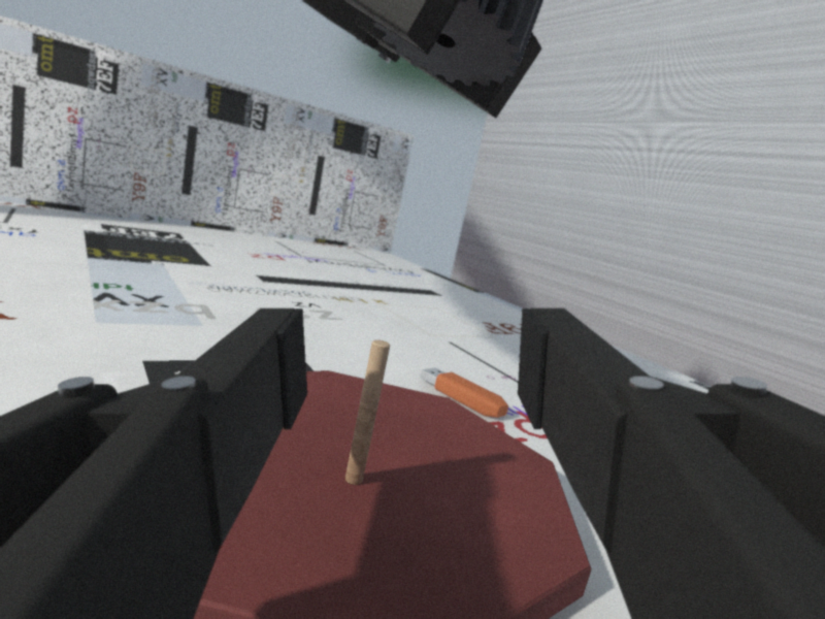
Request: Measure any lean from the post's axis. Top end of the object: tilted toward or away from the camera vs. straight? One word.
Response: away
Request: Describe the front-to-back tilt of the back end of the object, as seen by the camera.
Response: Leaning away from the camera
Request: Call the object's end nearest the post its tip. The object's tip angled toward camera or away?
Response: toward
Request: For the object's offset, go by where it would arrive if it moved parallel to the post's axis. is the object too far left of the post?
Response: no
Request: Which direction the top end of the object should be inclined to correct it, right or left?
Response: It should be inclined to the left.
